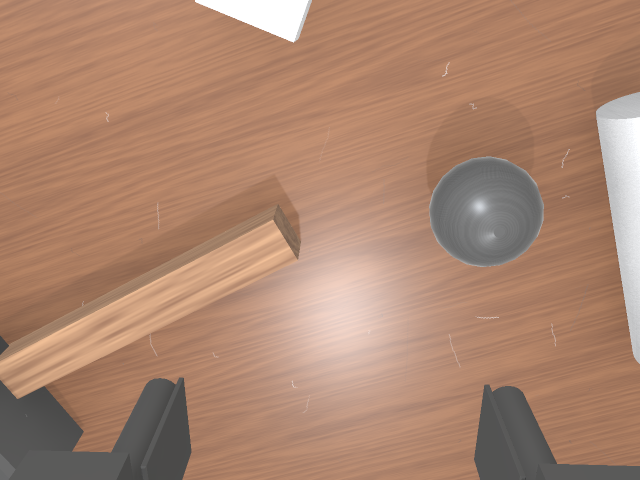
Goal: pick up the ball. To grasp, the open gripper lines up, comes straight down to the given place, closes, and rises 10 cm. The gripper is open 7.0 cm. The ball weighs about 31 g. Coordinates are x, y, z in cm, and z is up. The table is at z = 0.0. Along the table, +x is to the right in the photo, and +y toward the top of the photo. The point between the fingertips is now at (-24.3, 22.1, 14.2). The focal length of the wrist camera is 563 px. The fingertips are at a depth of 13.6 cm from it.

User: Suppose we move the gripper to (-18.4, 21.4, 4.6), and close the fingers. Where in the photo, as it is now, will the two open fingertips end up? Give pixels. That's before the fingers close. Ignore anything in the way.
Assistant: (395, 274) and (571, 278)

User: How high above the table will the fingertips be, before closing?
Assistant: 4.6 cm

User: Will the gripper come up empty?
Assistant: Yes

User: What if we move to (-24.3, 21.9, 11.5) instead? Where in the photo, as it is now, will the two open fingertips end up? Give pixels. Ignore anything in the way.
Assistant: (214, 359) and (458, 364)

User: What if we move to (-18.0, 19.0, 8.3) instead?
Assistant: (412, 379) and (610, 384)

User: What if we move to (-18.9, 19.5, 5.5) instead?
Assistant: (381, 326) and (558, 329)

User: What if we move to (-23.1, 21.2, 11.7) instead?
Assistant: (255, 383) and (498, 389)

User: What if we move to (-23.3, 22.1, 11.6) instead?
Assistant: (247, 355) and (495, 361)

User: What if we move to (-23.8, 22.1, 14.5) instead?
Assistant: (207, 423) and (503, 430)
